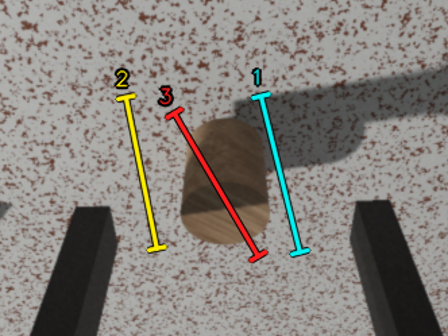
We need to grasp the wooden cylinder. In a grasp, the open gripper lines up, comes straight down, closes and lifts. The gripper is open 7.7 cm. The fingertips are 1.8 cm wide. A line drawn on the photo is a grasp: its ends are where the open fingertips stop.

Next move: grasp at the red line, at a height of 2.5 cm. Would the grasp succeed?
Yes
